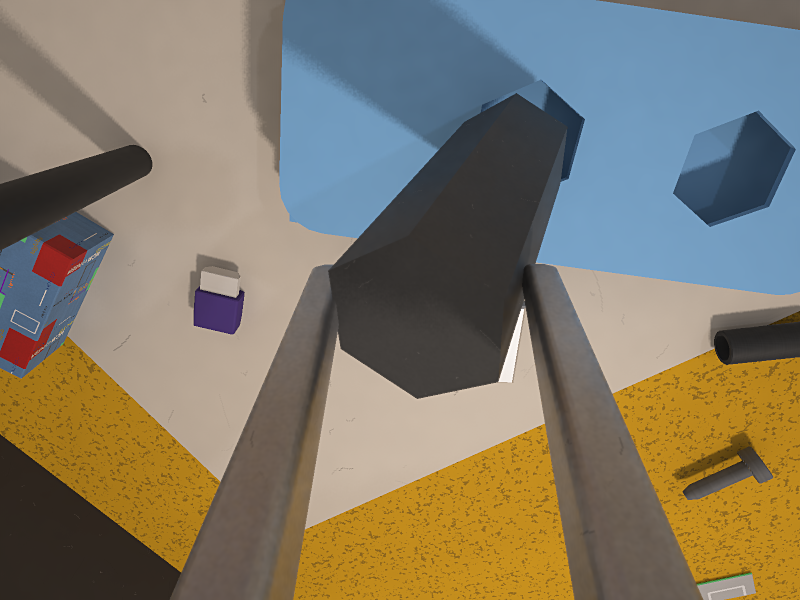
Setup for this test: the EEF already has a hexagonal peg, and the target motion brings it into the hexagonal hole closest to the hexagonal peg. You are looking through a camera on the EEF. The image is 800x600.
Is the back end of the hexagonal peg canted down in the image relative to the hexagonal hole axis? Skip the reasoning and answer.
Yes
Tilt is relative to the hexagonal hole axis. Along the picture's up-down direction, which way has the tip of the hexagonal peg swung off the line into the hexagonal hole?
Upward
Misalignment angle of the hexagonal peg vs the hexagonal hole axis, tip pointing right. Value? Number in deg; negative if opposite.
18
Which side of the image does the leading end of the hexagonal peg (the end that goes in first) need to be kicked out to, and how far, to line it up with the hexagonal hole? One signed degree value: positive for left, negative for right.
18°
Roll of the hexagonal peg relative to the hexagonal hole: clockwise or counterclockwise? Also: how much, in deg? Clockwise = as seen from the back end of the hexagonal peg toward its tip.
Counterclockwise, 9°
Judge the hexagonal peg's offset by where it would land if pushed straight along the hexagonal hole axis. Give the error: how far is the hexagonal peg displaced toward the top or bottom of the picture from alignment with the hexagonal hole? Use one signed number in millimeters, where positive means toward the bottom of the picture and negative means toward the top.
+1.2 mm
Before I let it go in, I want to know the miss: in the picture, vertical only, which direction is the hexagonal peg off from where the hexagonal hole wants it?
Down
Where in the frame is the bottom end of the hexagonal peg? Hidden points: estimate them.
(512, 153)
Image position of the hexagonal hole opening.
(526, 142)
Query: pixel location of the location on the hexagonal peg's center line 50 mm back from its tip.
(474, 219)
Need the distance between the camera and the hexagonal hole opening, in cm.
18.9 cm
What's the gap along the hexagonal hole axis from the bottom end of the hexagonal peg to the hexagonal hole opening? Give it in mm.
Hard to tell from nearly end-on: about 0 to 16 mm. A side view would settle it.
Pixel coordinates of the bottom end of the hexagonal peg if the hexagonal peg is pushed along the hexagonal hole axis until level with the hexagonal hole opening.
(506, 146)
